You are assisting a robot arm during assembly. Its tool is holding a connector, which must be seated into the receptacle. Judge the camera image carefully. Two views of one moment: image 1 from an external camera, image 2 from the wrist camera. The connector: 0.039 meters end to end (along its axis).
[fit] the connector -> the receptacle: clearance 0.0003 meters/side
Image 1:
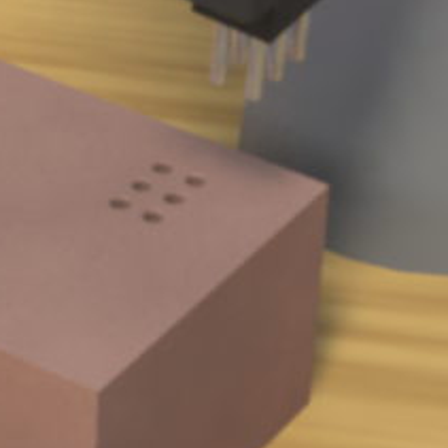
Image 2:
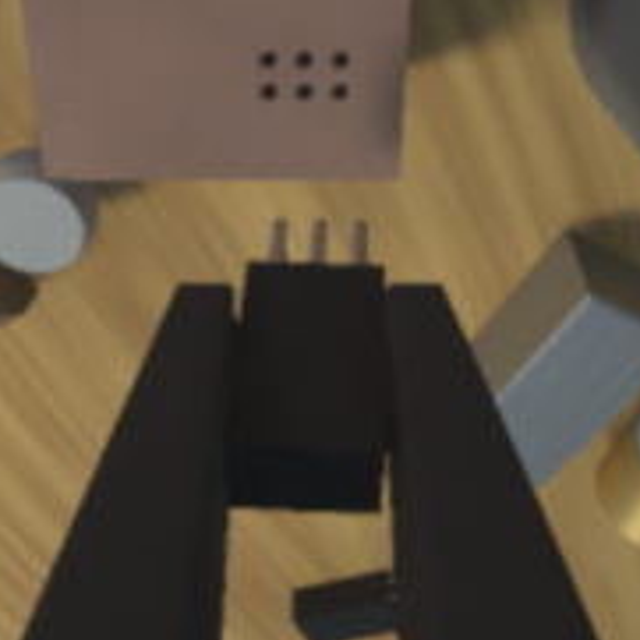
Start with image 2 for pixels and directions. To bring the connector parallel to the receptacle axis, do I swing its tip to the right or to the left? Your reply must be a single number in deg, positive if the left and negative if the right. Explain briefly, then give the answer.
Tip at [320, 239]
30 mm back along its center line: [307, 419]
If it were straight, that would be at [322, 405]
The difference has a component of 14.7 px to the left
At about 9.48 px/mm, that's 14.7 / 9.48 = 1.6 mm
Its back end leans asin(1.6 / 30) = 3° that way, so its tip points to the right
Answer: 3
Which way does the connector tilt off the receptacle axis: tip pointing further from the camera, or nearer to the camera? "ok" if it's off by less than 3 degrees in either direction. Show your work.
Tip at [320, 239]
30 mm back along its center line: [307, 419]
If it were straight, that would be at [322, 405]
The difference has a component of 13.9 px further from the camera
At about 6.55 px/mm, that's 13.9 / 6.55 = 2.1 mm
Its back end leans asin(2.1 / 30) = 4° that way, so its tip points nearer to the camera
Answer: Nearer
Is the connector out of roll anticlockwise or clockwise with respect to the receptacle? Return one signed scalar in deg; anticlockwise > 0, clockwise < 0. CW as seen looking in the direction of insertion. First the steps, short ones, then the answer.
Across its tip, its midline runs from [275, 238] to [365, 241]
Matched to the receptacle, that would run from [275, 238] to [365, 241]
So it's rolled about 0°
Answer: 0
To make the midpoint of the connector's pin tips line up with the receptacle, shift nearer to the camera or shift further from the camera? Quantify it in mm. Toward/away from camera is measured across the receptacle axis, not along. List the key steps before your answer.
Image 2: tip at [320, 239], receptacle at [305, 76]
Image 1: tip at [257, 68], receptacle at [158, 191]
Let g be the gap along the axis, d the offset away from image 2's camera, and s the offset to the right in image 2
s ≈ 2.0 mm
In image 2 it looks 20.9 mm out along the axis: 0.44 g + 0.9 d - 0.01 s = 20.9
In image 1 it looks 15.8 mm out along the axis: 0.83 g - 0.29 d + 0.48 s = 15.8
Solving: g = 22.2 mm, d = 12.4 mm
Answer: 12.4 mm nearer
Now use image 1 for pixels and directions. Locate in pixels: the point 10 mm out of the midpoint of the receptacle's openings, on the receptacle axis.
[161, 126]
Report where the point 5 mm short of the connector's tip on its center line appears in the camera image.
[261, 35]
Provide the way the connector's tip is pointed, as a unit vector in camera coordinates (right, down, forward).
[-0.02, 0.76, 0.64]
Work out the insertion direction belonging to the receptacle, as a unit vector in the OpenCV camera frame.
[0.01, 0.82, 0.58]
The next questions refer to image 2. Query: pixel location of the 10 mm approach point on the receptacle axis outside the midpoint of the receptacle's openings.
[304, 110]
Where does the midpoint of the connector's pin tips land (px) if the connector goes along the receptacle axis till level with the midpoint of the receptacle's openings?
[319, 151]
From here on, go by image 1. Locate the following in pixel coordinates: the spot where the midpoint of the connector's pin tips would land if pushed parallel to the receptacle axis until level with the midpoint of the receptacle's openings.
[247, 215]
